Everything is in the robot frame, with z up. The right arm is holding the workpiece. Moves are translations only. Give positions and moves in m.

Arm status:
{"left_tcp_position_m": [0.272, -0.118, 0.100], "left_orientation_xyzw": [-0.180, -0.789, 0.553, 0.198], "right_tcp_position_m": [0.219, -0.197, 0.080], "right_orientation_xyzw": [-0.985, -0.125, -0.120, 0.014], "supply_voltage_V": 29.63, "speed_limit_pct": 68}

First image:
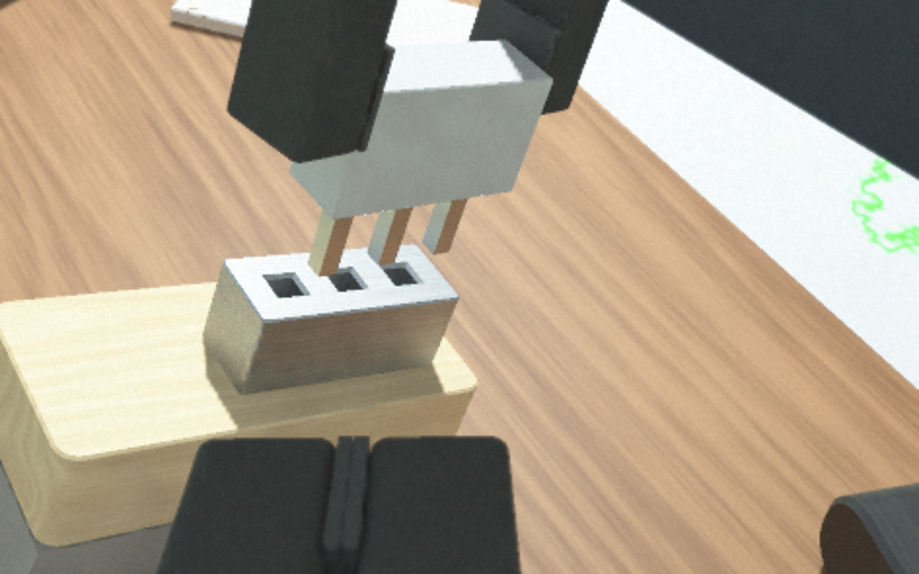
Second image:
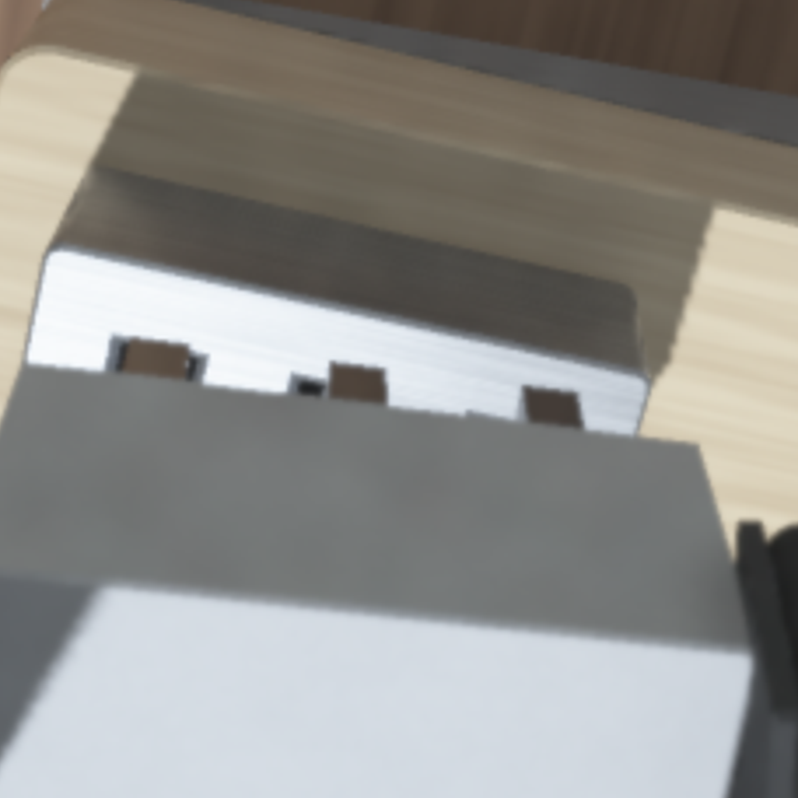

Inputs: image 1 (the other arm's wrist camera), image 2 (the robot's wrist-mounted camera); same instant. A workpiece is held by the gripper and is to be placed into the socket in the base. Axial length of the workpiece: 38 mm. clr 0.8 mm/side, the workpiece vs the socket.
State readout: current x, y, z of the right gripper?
[0.219, -0.197, 0.080]
